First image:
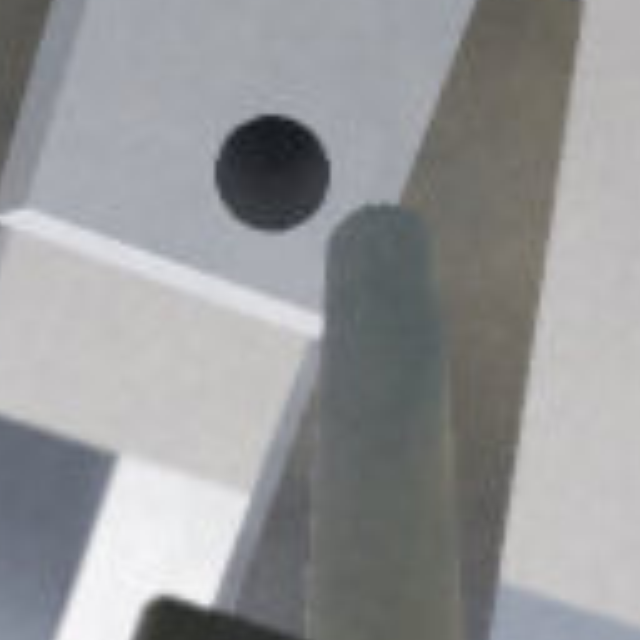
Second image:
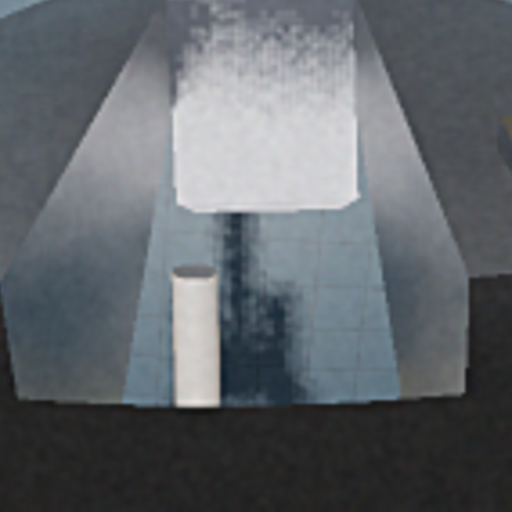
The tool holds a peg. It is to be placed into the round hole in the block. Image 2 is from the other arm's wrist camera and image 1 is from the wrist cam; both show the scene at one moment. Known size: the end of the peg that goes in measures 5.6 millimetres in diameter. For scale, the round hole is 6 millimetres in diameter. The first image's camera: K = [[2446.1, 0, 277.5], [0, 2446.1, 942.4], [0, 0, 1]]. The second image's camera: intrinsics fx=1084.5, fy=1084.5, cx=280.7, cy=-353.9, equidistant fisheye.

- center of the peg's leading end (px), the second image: (195, 271)
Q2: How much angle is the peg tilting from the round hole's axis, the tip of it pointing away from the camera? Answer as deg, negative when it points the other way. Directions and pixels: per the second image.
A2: 2
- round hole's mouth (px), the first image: (272, 174)
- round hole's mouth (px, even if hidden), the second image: (240, 194)
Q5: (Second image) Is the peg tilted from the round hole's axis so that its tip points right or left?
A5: right
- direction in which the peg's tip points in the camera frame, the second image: [0.00, -0.98, 0.21]
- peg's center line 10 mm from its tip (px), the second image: (196, 343)
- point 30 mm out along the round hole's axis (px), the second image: (250, 405)
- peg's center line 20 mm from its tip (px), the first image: (383, 424)
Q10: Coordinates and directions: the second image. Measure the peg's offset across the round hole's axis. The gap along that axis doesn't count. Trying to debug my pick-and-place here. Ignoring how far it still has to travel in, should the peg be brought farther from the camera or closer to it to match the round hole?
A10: Closer
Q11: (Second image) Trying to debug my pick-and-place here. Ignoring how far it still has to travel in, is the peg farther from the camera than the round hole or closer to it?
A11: Farther
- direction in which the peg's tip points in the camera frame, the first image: [0.03, -0.57, 0.82]
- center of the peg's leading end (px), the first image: (382, 260)
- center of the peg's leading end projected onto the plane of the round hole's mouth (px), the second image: (190, 192)
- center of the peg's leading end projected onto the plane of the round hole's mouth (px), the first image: (385, 200)
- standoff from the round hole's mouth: 10.7 mm
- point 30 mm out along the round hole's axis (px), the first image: (237, 365)
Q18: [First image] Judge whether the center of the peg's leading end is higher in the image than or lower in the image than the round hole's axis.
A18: lower
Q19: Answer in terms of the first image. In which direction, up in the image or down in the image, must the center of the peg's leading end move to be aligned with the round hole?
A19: up
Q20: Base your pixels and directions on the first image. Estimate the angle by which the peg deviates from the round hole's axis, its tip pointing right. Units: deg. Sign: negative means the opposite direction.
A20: -1
